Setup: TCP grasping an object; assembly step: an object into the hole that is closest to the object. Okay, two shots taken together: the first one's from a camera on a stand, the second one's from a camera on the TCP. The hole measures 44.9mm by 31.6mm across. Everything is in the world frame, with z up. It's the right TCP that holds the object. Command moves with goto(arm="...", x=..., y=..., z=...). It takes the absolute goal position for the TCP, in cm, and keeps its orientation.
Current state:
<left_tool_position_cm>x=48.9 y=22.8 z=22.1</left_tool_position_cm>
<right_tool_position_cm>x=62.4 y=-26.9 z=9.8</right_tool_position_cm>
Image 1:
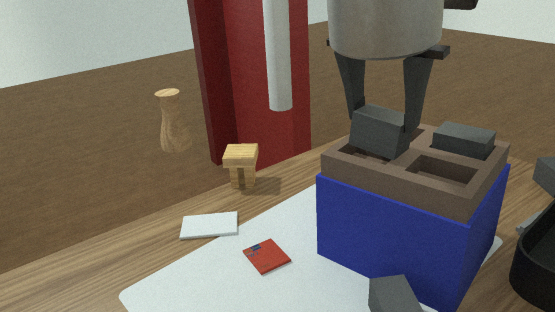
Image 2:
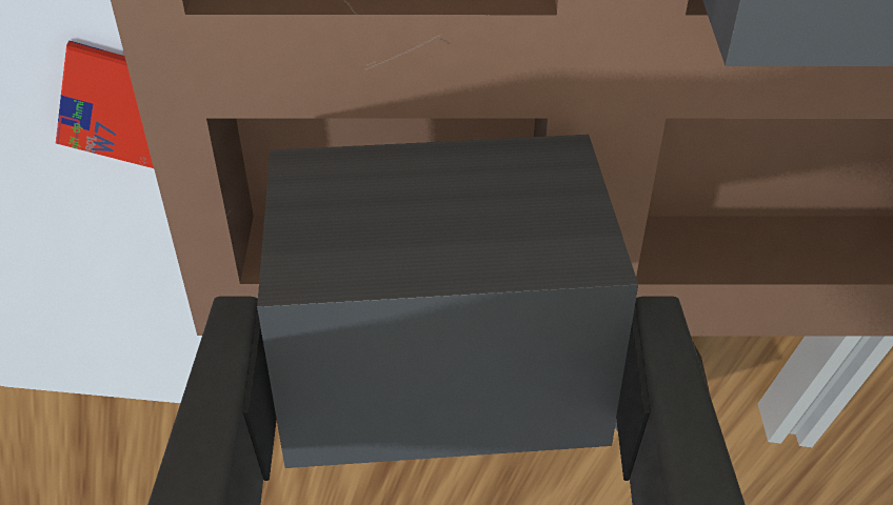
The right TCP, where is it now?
x=62.4 y=-26.9 z=9.8
